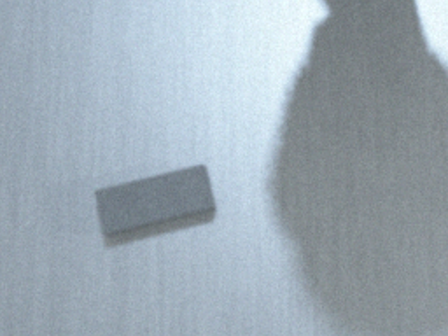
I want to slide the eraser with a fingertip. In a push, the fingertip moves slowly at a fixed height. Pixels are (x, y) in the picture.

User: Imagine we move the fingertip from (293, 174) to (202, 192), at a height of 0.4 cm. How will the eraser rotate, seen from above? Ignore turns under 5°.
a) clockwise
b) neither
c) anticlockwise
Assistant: b

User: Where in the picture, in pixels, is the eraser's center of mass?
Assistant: (156, 200)
